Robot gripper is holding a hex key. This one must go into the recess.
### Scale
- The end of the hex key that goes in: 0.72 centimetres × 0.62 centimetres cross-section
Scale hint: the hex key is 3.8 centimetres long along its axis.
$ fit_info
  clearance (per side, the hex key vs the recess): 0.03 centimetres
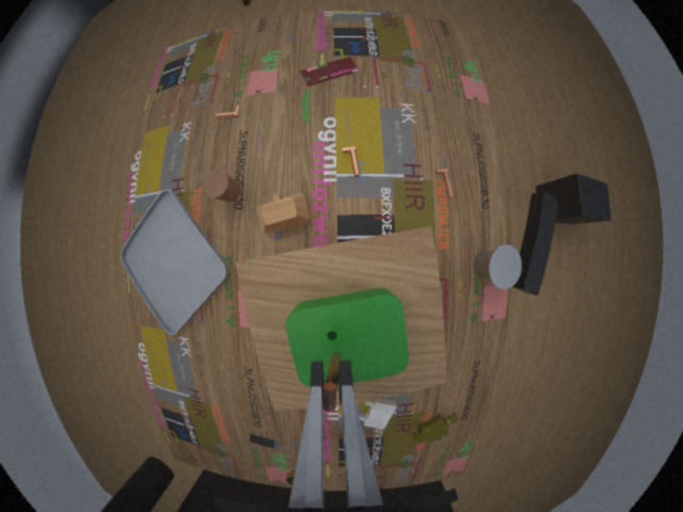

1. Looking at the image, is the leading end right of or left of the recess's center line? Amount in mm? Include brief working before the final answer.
Leading end at (336, 355), recess at (332, 335)
Gap along the axis ≈ 21.8 mm
Pushed straight in, it lands at (337, 342)
Its miss has a component of 5.9 px right
Scale that way ≈ 1.42 px/mm
Offset = 5.9 / 1.42 = 4.2 mm
=> right, 4.2 mm
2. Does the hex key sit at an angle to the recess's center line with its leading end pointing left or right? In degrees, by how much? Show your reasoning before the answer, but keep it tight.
Leading end at (336, 355)
30 mm back along its center line: (331, 385)
If it were straight, that would be at (335, 379)
The difference has a component of 4.0 px left
At about 1.95 px/mm, that's 4.0 / 1.95 = 2.1 mm
Its tail end leans asin(2.1 / 30) = 4° that way, so its leading end points right
=> right, 4°
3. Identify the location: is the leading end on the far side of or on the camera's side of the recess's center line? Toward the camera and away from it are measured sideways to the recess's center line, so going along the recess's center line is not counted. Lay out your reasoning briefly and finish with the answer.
Leading end at (336, 355), recess at (332, 335)
Gap along the axis ≈ 21.8 mm
Pushed straight in, it lands at (337, 342)
Its miss has a component of 6.2 px away from the camera
Scale that way ≈ 1.29 px/mm
Offset = 6.2 / 1.29 = 4.8 mm
=> far side
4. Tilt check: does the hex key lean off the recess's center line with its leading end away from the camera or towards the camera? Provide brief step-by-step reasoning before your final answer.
If it were straight, the hex key would be seen about 25° from end-on
It's seen about 34° from end-on
Its tail end leans 34 - 25 = 9° away from the camera, so its leading end points towards the camera
=> towards
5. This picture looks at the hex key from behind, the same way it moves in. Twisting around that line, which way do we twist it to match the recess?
Counterclockwise.
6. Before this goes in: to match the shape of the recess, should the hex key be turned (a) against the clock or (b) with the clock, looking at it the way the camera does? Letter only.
a
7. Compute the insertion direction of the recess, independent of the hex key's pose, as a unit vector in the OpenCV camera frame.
[0.04, -0.02, 1.00]
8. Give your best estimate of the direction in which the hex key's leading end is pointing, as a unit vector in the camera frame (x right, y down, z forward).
[0.12, -0.16, 0.98]
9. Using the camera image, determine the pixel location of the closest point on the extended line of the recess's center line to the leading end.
(330, 348)
